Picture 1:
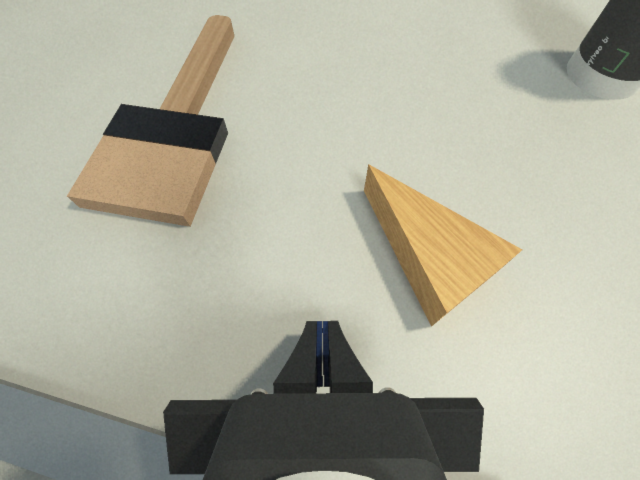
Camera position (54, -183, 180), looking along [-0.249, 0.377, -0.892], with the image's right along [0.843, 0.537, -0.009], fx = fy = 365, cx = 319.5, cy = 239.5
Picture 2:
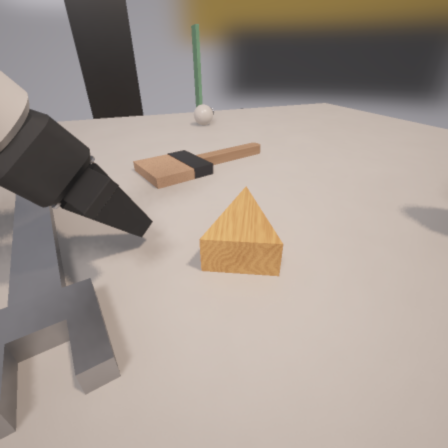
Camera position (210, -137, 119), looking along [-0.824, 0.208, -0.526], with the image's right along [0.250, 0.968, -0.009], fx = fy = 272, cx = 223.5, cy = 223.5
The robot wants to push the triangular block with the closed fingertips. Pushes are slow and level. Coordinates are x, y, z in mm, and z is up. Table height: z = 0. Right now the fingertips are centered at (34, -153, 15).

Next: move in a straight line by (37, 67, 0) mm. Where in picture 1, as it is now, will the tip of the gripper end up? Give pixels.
(458, 259)

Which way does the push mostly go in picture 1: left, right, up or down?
right

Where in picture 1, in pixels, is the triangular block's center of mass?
(435, 248)

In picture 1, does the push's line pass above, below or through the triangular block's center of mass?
Below it

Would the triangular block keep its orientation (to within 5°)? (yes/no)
no
